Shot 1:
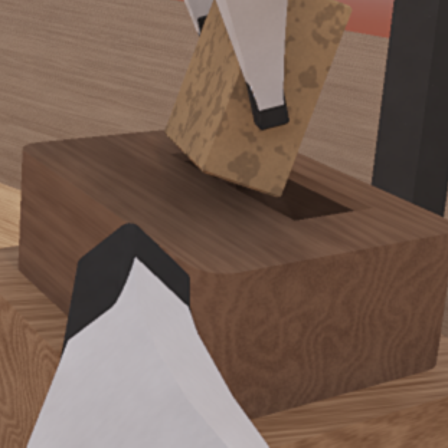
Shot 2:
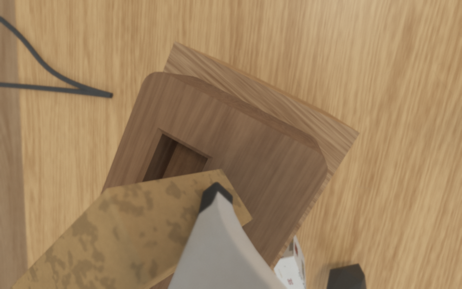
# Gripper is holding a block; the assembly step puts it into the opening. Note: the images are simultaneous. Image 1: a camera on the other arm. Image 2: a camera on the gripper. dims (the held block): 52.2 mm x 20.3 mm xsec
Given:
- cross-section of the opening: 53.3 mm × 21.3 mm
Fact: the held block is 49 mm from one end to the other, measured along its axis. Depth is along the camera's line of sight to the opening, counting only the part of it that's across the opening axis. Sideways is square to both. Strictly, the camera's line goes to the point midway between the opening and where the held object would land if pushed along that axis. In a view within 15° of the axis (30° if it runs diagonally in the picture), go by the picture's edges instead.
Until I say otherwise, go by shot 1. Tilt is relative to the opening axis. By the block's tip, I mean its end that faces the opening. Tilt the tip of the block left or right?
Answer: Right

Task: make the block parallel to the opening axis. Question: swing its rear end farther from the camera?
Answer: No

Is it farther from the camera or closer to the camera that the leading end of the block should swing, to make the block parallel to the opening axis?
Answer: Farther

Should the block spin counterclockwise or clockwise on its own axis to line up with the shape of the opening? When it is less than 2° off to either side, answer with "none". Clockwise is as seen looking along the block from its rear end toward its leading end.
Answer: Counterclockwise

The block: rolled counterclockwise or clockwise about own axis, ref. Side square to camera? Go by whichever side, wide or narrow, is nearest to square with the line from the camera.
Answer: Counterclockwise

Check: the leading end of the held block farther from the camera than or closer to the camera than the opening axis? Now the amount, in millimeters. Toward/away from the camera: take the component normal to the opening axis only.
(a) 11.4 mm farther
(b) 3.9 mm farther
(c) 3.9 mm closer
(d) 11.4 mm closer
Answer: d

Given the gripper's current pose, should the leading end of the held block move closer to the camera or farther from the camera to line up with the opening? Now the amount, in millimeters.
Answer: Farther, 11.4 mm

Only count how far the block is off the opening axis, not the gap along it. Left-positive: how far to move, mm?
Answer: -13.2 mm

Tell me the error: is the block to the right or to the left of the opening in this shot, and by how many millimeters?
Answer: To the left, 13.2 millimeters
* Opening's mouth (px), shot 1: (265, 179)
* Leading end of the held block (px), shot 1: (216, 163)
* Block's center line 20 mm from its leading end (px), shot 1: (243, 92)
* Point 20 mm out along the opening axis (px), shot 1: (272, 108)
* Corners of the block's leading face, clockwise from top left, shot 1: (166, 134), (226, 155), (276, 197), (203, 172)
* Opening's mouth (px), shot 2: (158, 201)
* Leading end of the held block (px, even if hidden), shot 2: (189, 228)
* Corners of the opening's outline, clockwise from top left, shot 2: (160, 134), (206, 159), (156, 263), (116, 238)
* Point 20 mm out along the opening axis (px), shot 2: (131, 223)
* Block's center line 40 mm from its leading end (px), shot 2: (96, 270)
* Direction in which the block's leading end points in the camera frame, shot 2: [0.50, 0.00, 0.87]
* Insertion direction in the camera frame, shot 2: [0.24, -0.18, 0.95]
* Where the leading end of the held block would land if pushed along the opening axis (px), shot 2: (195, 221)
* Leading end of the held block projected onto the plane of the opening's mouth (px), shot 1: (214, 187)
